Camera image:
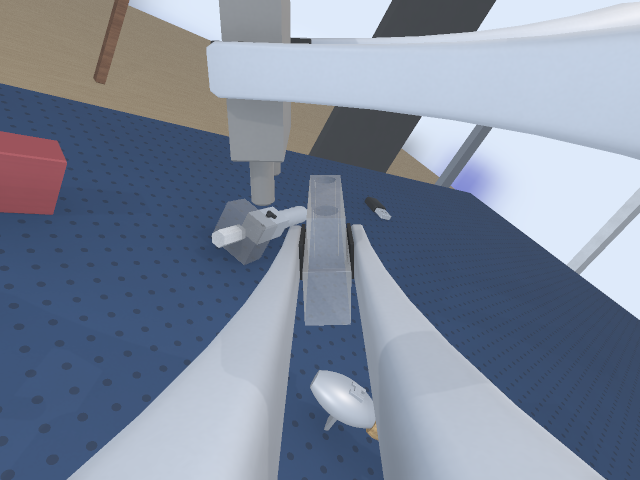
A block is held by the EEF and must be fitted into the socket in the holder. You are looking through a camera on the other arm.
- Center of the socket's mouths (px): (325, 193)
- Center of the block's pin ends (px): (267, 186)
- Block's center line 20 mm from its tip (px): (264, 115)
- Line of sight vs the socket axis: 69°
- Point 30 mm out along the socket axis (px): (323, 77)
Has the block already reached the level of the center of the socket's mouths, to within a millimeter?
Yes
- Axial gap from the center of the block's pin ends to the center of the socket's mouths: 0.3 mm
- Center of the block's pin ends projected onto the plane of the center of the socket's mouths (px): (267, 187)
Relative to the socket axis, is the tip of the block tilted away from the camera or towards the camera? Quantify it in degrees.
0°
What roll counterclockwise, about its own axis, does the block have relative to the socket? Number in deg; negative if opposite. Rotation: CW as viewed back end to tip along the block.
1
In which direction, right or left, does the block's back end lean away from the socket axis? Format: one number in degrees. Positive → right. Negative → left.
3
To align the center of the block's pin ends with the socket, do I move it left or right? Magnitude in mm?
16.0 mm right
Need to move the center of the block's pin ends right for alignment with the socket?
Yes
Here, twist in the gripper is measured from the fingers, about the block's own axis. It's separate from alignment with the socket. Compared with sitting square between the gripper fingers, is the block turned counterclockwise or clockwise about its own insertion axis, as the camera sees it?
Counterclockwise
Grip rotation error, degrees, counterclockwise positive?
+5°
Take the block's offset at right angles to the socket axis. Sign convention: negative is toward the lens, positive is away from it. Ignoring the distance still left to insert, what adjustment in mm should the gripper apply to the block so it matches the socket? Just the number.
-6.6
